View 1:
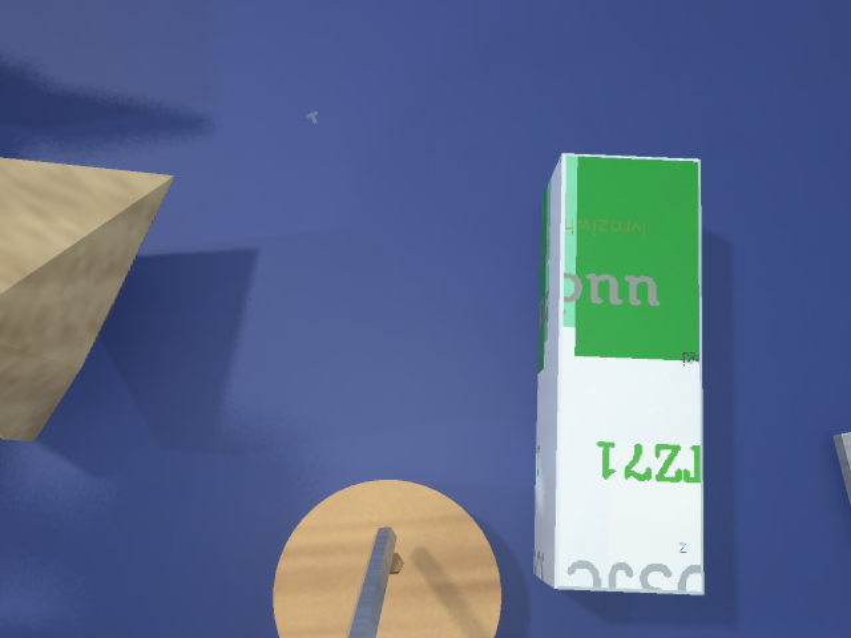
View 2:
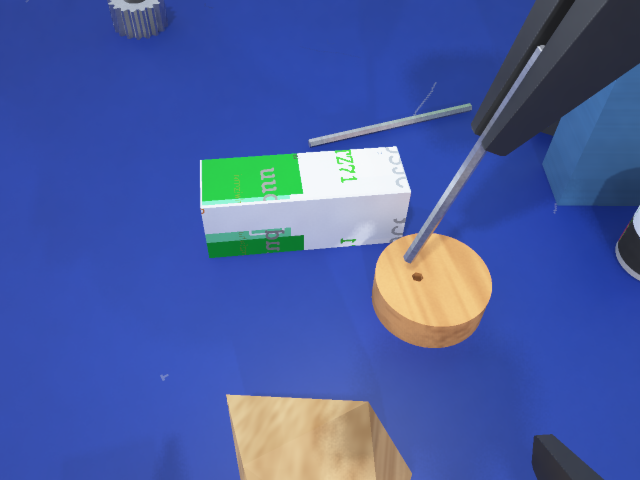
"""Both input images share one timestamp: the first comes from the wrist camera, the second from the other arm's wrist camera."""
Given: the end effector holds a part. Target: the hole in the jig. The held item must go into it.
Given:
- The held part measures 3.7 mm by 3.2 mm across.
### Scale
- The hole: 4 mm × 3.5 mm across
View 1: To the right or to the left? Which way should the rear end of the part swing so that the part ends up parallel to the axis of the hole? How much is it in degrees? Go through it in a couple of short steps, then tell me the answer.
Leading end at (385, 536)
30 mm back along its center line: (367, 607)
If it were straight, that would be at (379, 549)
The difference has a component of 11.2 px to the left
At about 7.74 px/mm, that's 11.2 / 7.74 = 1.4 mm
Its rear end leans asin(1.4 / 30) = 3° that way, so its leading end points to the right
Final answer: 3° right

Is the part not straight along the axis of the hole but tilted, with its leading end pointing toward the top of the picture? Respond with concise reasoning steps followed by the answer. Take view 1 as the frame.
Leading end at (385, 536)
30 mm back along its center line: (367, 607)
If it were straight, that would be at (379, 549)
The difference has a component of 59.7 px toward the bottom of the picture
At about 7.97 px/mm, that's 59.7 / 7.97 = 7.5 mm
Its rear end leans asin(7.5 / 30) = 14° that way, so its leading end points toward the top of the picture
Final answer: yes

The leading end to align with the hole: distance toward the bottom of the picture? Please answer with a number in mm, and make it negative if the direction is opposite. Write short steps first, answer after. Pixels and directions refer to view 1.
Leading end at (385, 536), hole at (392, 563)
Gap along the axis ≈ 11.5 mm
Pushed straight in, it lands at (387, 533)
Its miss has a component of 30.5 px toward the top of the picture
Scale that way ≈ 6.0 px/mm
Offset = 30.5 / 6.0 = 5.1 mm
Final answer: +5.1

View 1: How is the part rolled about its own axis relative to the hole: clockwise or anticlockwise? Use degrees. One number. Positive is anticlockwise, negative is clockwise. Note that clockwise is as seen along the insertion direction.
0

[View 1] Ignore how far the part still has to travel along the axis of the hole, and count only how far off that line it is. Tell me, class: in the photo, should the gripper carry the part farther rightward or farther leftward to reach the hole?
It should carry it farther rightward.

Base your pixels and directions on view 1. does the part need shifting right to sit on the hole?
yes
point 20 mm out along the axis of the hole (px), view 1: (389, 574)
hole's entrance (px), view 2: (417, 276)
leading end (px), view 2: (408, 259)
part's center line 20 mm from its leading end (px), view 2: (434, 218)
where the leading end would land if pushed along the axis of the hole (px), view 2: (403, 280)

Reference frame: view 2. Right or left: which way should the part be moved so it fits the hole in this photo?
right

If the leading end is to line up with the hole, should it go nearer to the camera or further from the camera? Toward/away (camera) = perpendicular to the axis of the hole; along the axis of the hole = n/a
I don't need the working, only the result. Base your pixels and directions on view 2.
further

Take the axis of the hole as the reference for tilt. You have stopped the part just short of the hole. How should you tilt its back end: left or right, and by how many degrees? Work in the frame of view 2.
Left, 14°
